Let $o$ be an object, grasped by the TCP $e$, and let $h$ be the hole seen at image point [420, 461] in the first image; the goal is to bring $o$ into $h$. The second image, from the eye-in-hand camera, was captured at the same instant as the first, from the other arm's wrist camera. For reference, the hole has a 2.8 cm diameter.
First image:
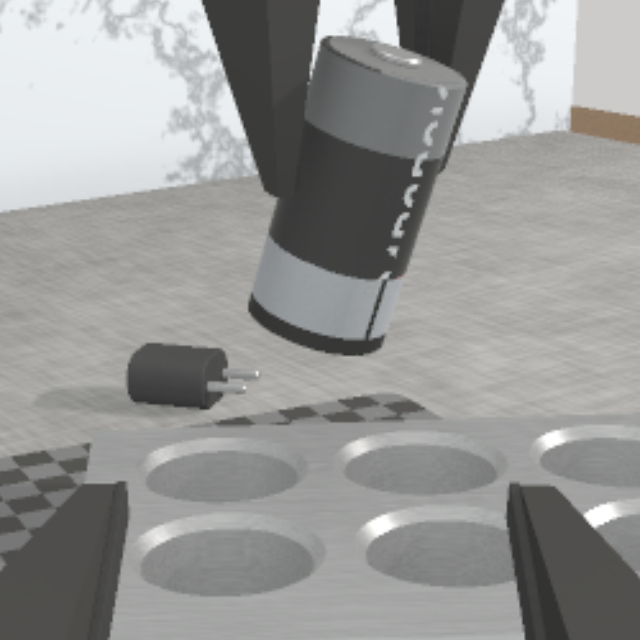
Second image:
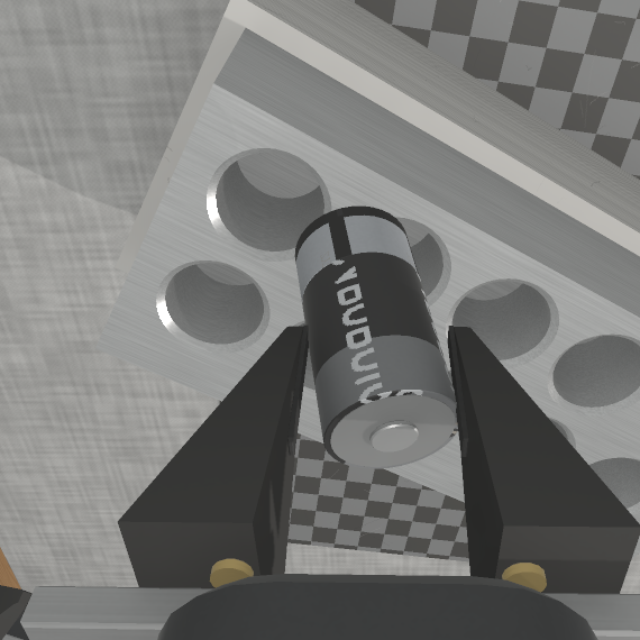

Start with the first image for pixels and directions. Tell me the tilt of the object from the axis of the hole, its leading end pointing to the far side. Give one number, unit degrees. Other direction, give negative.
4
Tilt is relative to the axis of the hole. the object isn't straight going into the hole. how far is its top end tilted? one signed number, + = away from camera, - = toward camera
-4°
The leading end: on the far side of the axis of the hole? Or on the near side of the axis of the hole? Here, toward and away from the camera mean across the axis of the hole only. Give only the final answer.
far side
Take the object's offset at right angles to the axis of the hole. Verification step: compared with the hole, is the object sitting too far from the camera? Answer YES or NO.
YES
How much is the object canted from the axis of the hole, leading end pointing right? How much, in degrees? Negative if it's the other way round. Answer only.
-16
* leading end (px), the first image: (315, 325)
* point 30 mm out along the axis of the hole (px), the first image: (424, 303)
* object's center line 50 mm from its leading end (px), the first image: (394, 59)
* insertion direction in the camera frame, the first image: [0.02, 0.92, 0.39]
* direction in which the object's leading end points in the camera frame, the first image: [-0.26, 0.85, 0.46]
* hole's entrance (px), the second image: (391, 270)
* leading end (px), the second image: (351, 249)
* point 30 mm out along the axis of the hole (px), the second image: (393, 337)
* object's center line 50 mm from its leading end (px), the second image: (393, 433)
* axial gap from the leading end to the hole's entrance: 2.30 cm
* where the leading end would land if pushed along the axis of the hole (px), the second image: (354, 203)
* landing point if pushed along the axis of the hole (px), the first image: (315, 441)
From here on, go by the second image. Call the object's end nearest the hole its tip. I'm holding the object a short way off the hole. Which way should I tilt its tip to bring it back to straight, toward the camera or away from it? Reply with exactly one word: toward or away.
away
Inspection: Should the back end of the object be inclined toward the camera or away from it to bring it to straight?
The back end should be inclined 13° toward the camera.
